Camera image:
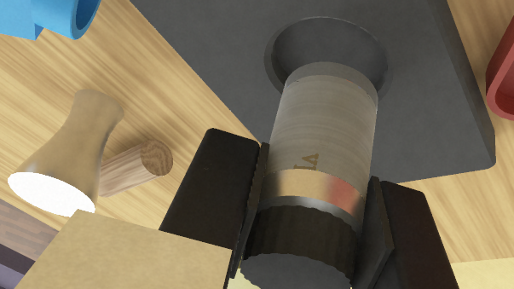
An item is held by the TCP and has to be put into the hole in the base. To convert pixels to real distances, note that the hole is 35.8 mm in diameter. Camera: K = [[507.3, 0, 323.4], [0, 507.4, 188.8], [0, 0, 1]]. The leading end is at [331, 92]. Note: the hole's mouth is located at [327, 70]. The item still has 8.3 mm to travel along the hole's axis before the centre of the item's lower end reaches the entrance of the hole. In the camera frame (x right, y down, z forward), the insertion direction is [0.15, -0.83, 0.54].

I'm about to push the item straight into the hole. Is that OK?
Yes. It's lined up and straight, so push it straight in.

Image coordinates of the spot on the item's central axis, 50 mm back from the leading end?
[302, 243]

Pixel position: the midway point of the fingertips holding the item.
[310, 189]

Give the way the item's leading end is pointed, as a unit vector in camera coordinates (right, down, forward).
[0.15, -0.83, 0.54]

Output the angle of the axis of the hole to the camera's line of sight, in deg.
45°

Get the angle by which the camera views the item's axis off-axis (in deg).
47°

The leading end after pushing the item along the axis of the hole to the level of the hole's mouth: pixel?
[335, 72]
